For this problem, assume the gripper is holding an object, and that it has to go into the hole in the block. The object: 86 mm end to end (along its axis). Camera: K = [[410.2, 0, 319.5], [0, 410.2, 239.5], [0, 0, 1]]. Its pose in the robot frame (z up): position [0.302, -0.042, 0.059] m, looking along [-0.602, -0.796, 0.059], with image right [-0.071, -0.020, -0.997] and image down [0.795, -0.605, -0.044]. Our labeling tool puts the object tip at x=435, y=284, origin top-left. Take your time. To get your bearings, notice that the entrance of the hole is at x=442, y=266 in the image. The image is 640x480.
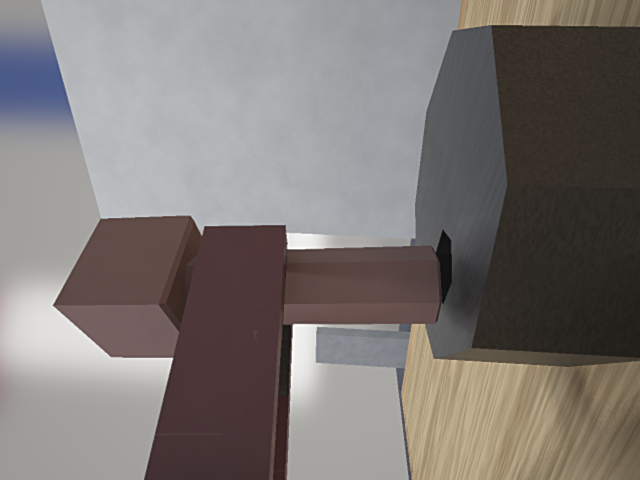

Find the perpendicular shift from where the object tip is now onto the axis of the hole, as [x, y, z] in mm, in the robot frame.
[-5.7, -0.7, 0.0]
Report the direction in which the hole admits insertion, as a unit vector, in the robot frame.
[0.00, 0.00, -1.00]
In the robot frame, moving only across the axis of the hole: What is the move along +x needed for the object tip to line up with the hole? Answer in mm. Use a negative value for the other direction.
-5.7
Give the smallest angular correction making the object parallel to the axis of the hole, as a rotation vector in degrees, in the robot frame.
[-5, -1, 0]
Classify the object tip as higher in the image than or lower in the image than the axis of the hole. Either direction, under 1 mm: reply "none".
lower
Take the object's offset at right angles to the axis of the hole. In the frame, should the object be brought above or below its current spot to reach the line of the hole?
Above
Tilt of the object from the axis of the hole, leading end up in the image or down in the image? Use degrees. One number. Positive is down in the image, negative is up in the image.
-4
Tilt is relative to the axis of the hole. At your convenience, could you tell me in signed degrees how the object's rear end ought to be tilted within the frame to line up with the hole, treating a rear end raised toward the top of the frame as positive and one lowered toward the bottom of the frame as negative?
+4°
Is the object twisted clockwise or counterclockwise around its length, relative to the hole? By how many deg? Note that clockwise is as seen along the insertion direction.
2° clockwise
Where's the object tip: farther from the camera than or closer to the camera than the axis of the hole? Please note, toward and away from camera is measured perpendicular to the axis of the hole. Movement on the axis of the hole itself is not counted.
closer
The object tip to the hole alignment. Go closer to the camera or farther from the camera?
farther
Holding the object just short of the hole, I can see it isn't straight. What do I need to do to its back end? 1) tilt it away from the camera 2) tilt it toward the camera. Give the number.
2
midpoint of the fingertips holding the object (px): x=254, y=265
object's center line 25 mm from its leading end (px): x=332, y=285
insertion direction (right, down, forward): [1.00, 0.04, -0.06]
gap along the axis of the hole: 2.5 mm
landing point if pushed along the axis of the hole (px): x=446, y=284
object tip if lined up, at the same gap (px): x=432, y=265
